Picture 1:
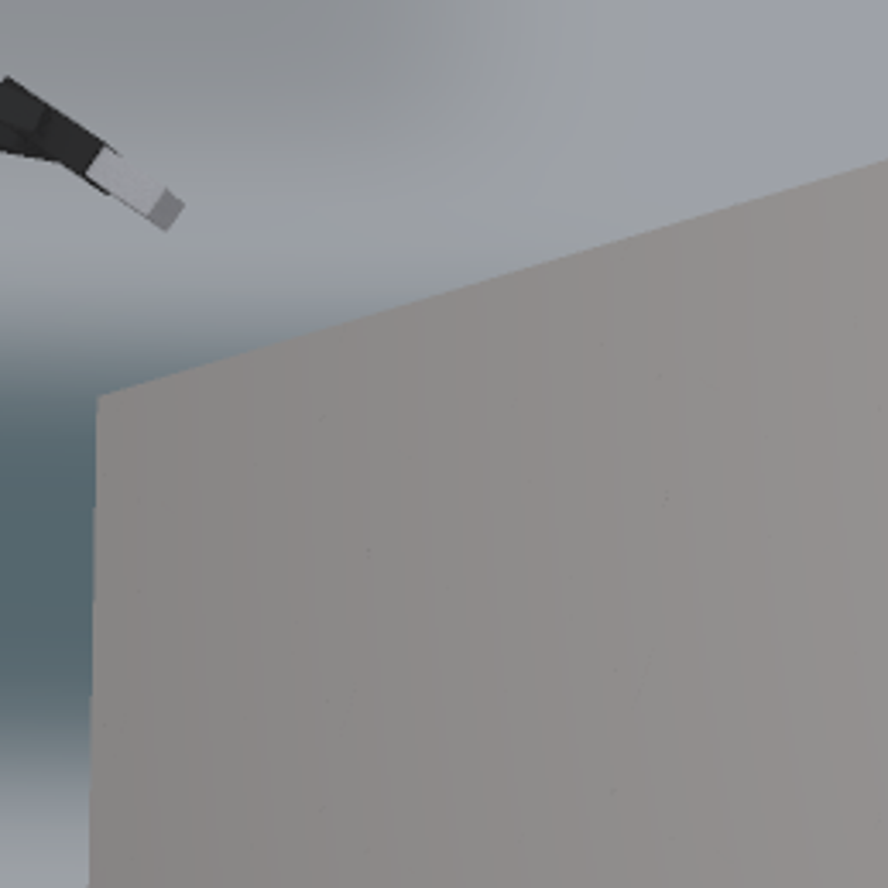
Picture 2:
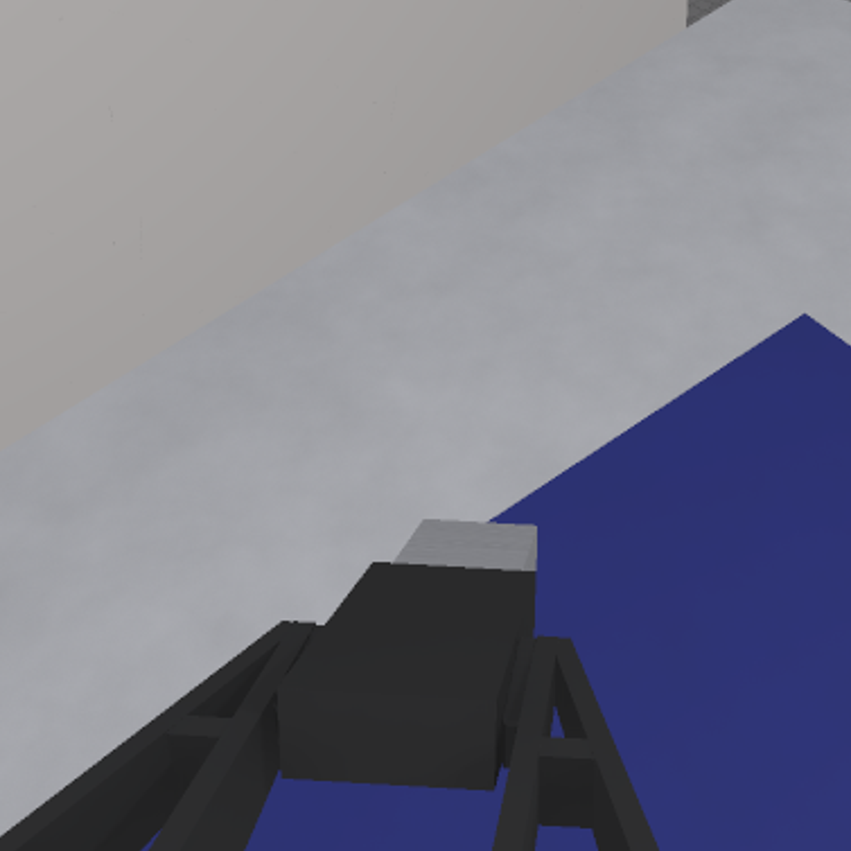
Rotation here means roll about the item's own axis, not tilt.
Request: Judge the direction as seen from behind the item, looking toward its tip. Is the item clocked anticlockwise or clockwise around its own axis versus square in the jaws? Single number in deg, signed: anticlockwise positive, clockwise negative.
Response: 0
